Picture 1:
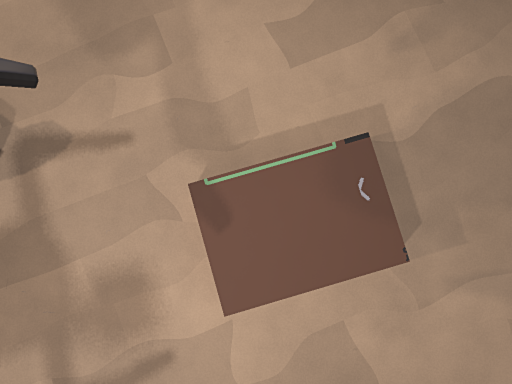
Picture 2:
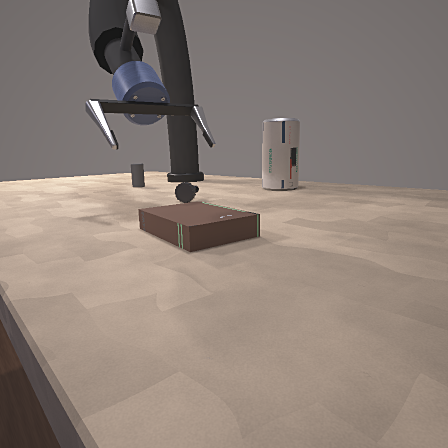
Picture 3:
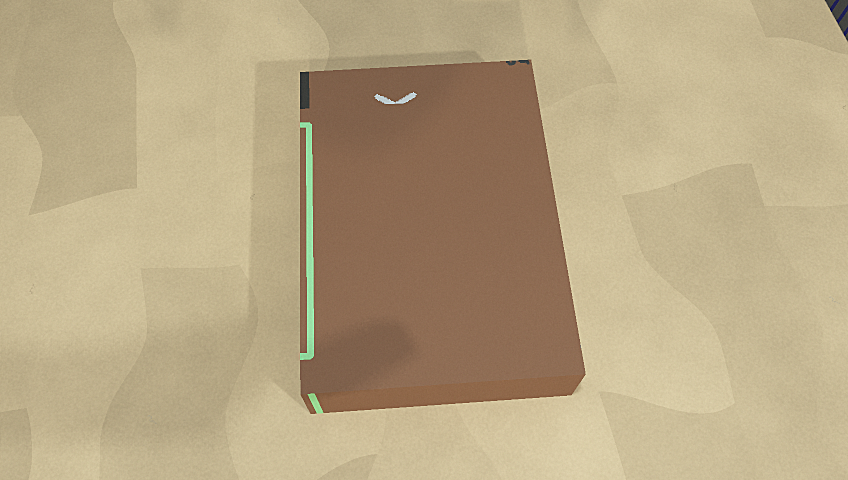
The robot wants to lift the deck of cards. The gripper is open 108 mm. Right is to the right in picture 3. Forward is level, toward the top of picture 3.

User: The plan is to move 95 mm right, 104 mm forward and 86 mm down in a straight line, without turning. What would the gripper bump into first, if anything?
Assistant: The deck of cards
